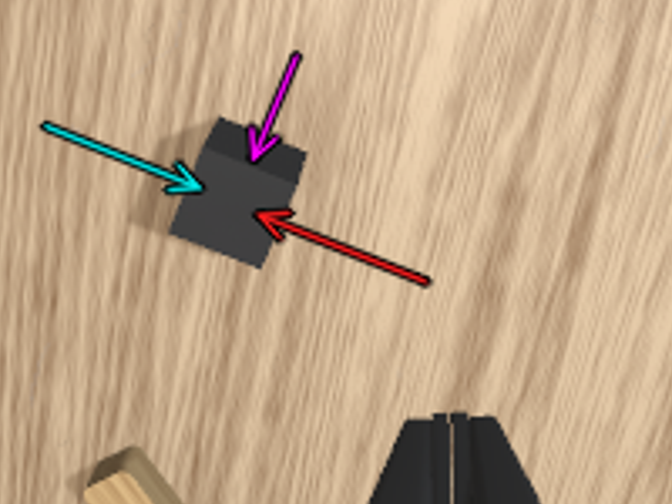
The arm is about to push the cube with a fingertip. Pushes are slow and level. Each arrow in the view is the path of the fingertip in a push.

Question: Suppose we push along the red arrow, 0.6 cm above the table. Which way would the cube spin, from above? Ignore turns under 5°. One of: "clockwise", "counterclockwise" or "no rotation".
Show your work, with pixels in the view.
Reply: The push goes from (426, 281) to (259, 215).
In the view, it goes mostly left.
The center of mass is at (239, 191). Projected to the push's height, it's at (244, 180).
The push's line passes below the center of mass.
Pushing left, below the center of mass, turns it clockwise.
Answer: clockwise
